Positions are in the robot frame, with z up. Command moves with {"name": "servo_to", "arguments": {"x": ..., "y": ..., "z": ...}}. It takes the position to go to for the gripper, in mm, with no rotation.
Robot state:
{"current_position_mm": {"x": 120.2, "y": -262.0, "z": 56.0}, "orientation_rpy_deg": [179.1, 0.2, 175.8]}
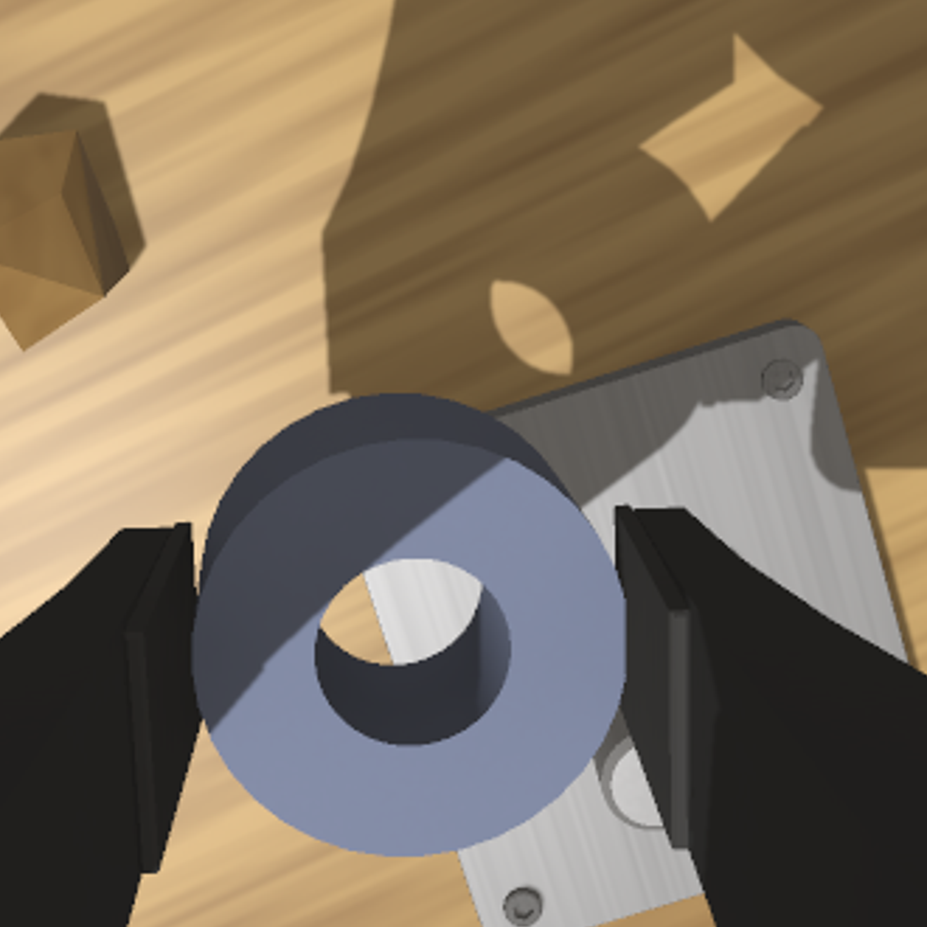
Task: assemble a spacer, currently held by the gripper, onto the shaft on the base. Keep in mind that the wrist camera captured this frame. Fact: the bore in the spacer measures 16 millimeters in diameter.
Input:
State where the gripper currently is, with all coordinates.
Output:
{"x": 120.2, "y": -262.0, "z": 56.0}

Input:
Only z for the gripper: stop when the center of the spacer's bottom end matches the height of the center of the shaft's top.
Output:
{"name": "servo_to", "arguments": {"x": 120.2, "y": -262.0, "z": 51.4}}

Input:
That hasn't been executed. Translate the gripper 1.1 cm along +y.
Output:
{"name": "servo_to", "arguments": {"x": 120.2, "y": -251.0, "z": 56.0}}
